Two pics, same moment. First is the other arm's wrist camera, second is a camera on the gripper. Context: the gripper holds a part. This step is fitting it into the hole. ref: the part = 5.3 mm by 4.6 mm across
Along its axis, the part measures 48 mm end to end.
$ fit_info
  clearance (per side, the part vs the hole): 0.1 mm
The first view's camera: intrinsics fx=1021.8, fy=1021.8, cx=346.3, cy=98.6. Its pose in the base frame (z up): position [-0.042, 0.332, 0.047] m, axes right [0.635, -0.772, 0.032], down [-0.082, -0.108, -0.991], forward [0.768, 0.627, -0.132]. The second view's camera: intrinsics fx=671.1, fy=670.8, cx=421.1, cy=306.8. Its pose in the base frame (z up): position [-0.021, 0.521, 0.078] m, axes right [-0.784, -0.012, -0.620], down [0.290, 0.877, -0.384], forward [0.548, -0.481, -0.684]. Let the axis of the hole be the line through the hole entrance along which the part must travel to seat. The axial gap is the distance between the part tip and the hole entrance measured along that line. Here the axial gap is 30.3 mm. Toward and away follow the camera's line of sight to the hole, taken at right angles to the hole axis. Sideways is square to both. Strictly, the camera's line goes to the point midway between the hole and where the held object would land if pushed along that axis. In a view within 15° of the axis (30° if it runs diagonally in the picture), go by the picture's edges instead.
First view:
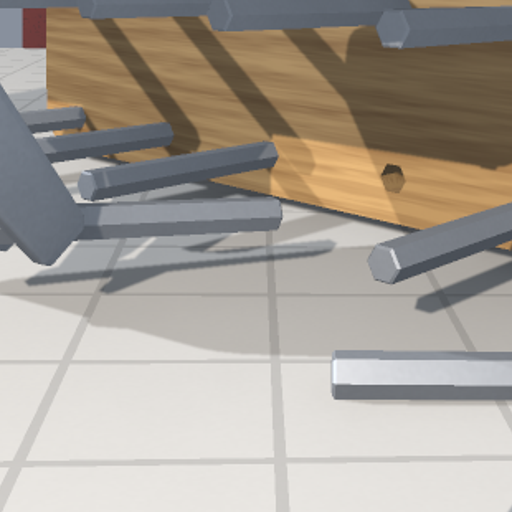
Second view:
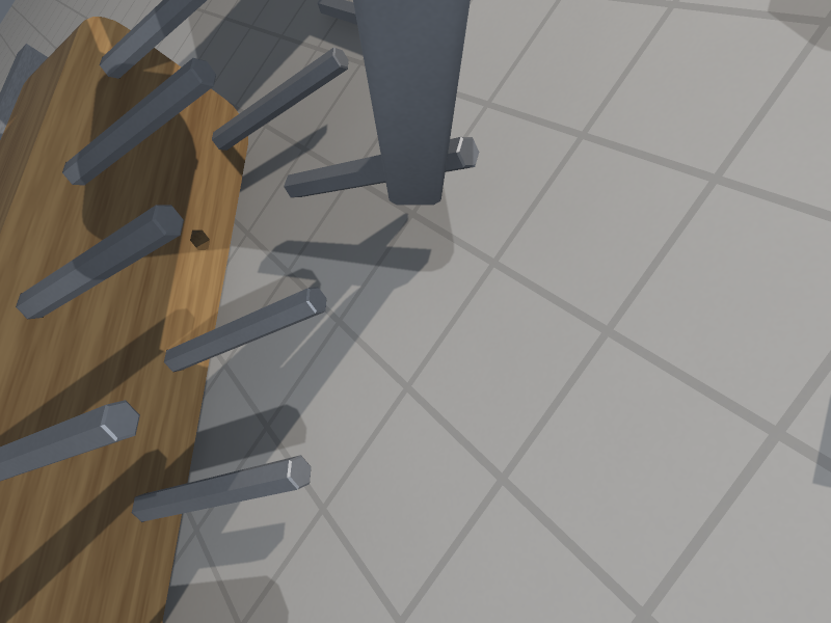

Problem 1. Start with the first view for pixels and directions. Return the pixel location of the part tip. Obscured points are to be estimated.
(276, 213)

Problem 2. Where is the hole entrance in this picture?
(393, 178)

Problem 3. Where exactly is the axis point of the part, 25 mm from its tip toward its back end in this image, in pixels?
(112, 220)

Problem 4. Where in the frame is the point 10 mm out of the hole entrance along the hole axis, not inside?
(356, 187)

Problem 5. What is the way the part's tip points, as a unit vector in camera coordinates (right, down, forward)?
[0.87, 0.02, 0.50]

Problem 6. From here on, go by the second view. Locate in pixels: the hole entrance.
(200, 240)

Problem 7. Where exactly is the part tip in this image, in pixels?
(293, 186)

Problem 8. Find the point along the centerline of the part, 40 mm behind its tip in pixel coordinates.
(431, 159)

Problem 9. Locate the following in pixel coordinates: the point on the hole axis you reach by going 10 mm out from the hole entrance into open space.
(227, 224)

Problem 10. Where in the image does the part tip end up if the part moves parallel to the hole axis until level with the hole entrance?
(203, 237)

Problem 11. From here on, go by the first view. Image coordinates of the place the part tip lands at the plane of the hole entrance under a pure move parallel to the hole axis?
(397, 183)

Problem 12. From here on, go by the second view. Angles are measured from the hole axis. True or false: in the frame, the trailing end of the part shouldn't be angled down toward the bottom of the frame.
True

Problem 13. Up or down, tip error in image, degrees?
Up 10°

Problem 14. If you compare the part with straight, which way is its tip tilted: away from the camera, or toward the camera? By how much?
Away from the camera, 19 degrees

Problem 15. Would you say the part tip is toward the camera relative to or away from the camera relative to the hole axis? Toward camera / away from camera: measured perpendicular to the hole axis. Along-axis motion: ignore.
away

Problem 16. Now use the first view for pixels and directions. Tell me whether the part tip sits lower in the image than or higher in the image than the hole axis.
lower

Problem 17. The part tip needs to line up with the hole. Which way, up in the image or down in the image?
up
